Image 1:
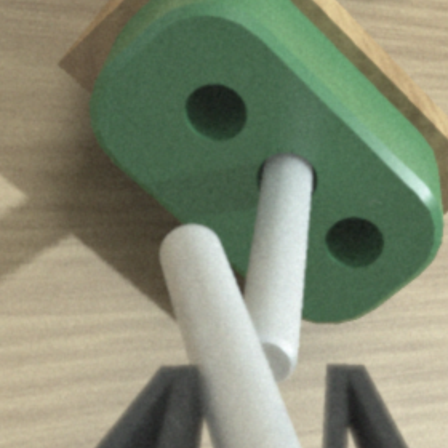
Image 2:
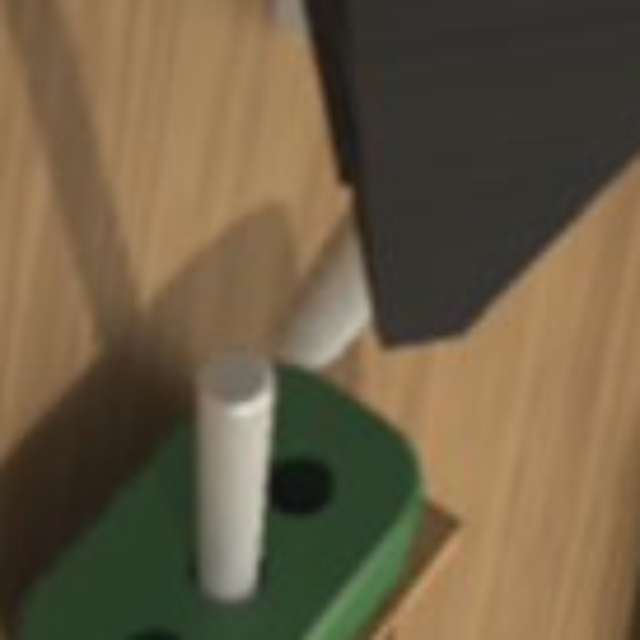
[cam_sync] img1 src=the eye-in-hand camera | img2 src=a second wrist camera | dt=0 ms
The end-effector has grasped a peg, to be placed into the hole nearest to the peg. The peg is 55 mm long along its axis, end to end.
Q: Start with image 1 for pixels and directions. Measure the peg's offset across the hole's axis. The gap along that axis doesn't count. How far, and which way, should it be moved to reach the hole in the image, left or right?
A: 0.9 mm left
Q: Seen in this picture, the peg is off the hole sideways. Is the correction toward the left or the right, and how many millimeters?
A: Toward the left, 0.9 mm
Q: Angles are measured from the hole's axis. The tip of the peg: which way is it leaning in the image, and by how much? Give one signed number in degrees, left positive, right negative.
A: 12°
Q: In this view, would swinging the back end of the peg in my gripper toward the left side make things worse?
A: No
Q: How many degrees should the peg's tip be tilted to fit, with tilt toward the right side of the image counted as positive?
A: 12°
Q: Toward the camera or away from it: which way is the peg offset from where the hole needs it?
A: Away
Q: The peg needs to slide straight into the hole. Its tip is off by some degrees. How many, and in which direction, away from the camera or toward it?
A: 10 degrees, away from the camera.
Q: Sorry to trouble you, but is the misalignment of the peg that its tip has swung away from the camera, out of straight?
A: Yes
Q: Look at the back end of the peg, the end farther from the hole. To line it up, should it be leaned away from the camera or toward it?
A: Away
